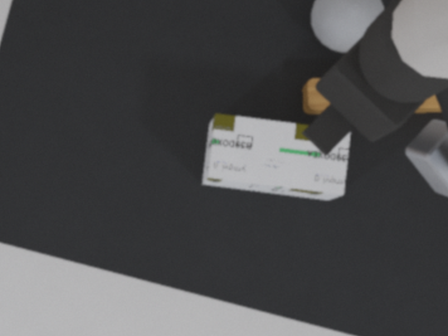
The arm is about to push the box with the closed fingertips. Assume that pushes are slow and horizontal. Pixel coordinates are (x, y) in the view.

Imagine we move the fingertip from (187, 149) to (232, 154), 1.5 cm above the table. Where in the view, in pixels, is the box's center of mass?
(273, 158)

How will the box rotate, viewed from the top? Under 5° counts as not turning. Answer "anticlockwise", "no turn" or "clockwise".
no turn
